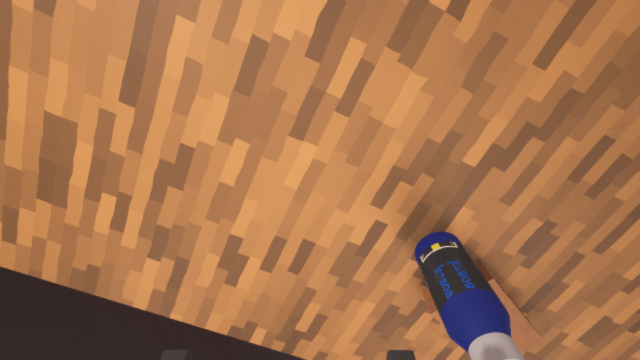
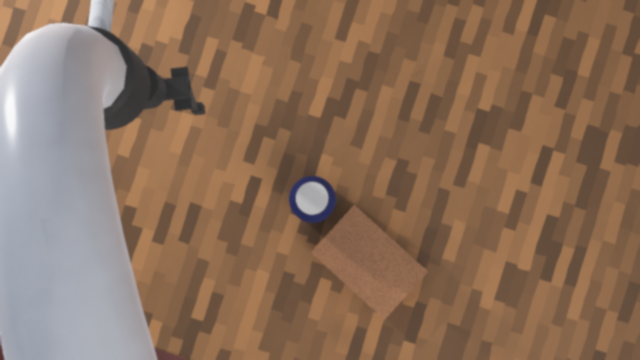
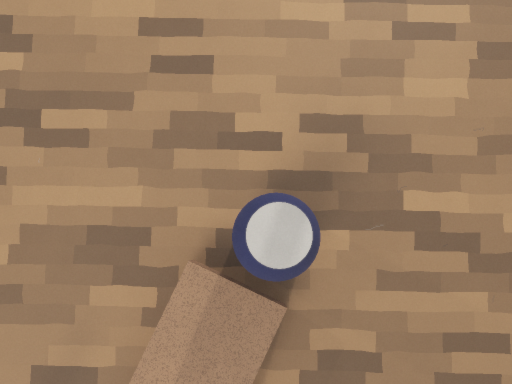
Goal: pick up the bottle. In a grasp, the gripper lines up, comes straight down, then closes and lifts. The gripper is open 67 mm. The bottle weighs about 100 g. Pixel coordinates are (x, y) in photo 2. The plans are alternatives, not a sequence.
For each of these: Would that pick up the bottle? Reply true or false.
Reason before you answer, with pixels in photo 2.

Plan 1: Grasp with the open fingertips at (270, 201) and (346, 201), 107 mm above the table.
Way in: clear.
The fingers overlap it by 10 mm from their tips.
Width at the pads: 27 mm
Once gripped, the pads press on it head-on.
Weight: about 100 g
Center of mass: (312, 200), 3 mm horizontally from the middle of where it's gripped
The pads can hold that.
Answer: true

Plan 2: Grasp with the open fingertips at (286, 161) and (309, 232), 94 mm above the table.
Way in: clear.
The fingers overlap it by 23 mm from their tips.
They meet a corner or a slope.
That's too steep for friction to hold.
Answer: false

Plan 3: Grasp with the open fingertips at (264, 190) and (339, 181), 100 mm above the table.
Way in: clear.
The fingers overlap it by 17 mm from their tips.
They only catch its edge, so the first finger pushes it aside.
Answer: false
